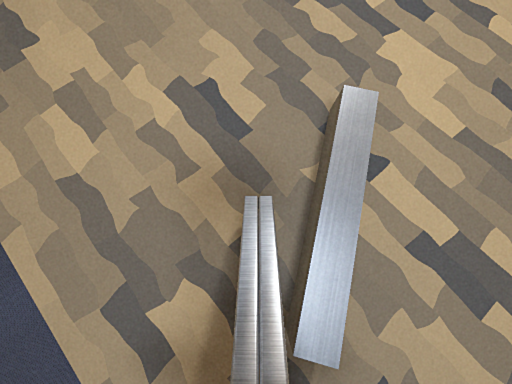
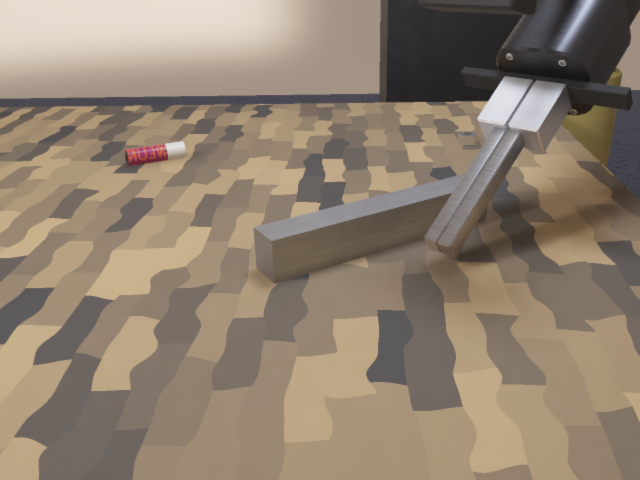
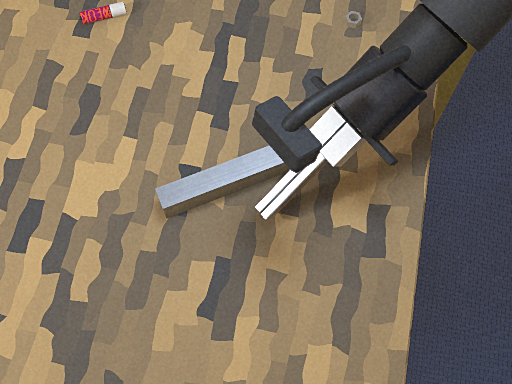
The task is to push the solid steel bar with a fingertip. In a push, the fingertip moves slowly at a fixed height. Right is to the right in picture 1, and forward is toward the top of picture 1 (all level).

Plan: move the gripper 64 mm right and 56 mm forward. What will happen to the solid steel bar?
It slides, and turns clockwise by about 15° (seen from above).
